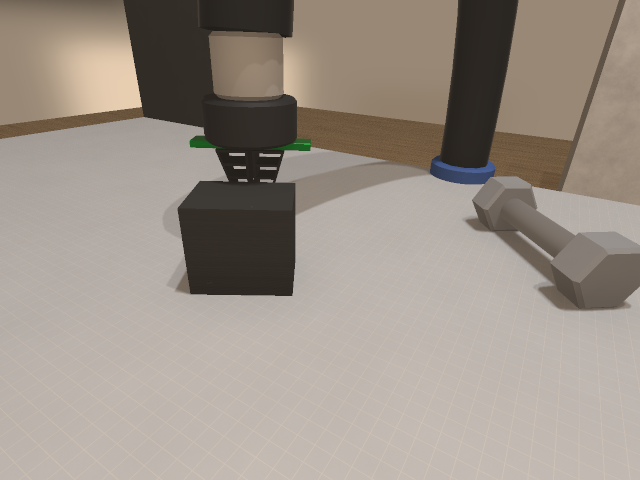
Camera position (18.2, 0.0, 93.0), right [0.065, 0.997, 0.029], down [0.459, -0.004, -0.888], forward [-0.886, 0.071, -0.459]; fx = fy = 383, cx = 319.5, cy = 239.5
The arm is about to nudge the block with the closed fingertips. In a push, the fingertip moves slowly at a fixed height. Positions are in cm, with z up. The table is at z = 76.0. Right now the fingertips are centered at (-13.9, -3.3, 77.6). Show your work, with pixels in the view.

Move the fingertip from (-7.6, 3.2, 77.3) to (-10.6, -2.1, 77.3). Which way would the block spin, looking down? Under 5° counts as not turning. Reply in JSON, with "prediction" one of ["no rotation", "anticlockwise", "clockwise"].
Center of mass: (244, 236)
Path: (332, 266) to (267, 248)
Looking along the push, its line passes 2.5 cm right of the center of mass.
Pushing on the right turns it counterclockwise.
Answer: {"prediction": "anticlockwise"}
